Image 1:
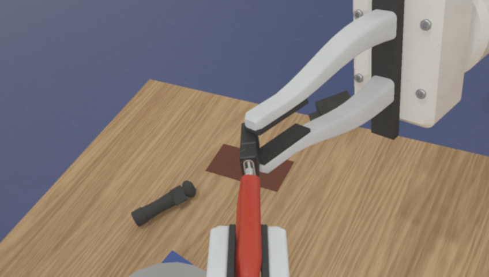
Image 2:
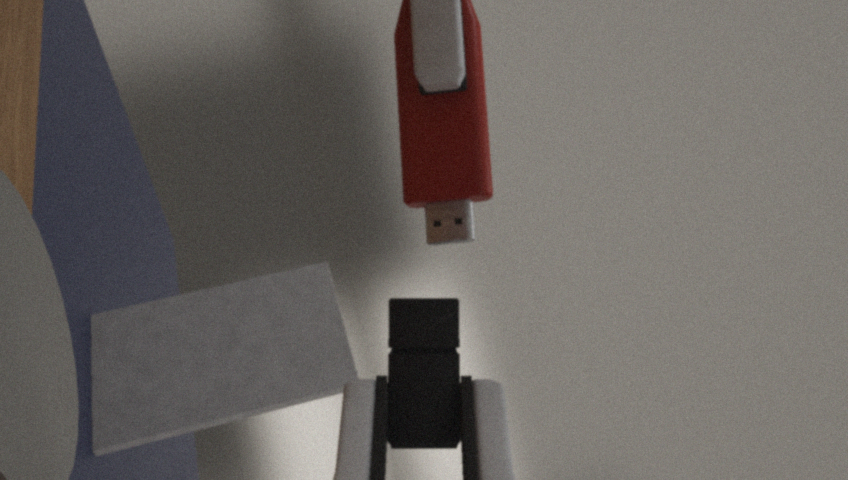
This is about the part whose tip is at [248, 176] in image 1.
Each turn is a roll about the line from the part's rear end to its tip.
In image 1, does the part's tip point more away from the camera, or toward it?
Away

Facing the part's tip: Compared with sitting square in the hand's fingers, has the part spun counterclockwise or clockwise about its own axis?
Counterclockwise

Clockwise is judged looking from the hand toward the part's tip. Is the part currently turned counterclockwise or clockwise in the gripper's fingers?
Clockwise

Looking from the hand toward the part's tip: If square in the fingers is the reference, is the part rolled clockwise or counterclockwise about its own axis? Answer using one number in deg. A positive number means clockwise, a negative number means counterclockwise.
7
